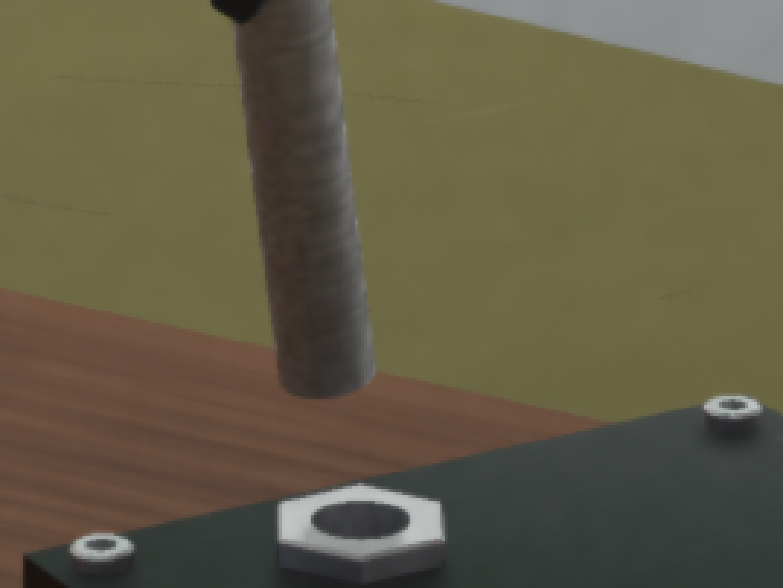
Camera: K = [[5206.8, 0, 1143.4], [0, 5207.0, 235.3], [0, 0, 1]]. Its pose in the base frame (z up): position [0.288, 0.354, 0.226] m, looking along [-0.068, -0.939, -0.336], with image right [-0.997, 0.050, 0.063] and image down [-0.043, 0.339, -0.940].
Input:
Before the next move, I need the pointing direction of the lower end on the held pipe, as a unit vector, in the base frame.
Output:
[-0.11, -0.13, -0.99]
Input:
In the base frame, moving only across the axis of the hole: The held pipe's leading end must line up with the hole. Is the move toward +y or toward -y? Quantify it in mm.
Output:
+y, 4.1 mm
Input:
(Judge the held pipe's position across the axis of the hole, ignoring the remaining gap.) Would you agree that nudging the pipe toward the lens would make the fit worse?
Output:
No
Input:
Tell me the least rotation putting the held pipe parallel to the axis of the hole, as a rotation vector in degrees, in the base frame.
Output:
[8, -6, 0]
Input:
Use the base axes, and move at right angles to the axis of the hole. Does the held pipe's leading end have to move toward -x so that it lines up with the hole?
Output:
Yes
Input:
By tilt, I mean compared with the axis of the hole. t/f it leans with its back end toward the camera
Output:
true
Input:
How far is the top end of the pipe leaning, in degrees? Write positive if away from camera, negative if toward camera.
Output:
-7°
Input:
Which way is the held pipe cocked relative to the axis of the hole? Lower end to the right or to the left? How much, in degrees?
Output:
Right, 7 deg
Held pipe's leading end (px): [327, 375]
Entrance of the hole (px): [361, 519]
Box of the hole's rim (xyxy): [311, 500, 410, 539]
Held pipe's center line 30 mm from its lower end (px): [292, 99]
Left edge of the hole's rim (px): [310, 519]
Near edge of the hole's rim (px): [360, 539]
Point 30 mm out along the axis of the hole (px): [365, 231]
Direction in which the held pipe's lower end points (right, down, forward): [0.04, 0.89, 0.46]
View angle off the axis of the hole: 67 deg
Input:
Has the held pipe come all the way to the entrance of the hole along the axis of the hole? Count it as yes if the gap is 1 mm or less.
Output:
No
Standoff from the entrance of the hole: 13.4 mm
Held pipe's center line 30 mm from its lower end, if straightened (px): [330, 83]
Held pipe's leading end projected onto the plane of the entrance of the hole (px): [325, 501]
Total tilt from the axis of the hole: 10 deg
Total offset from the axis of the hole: 5.6 mm
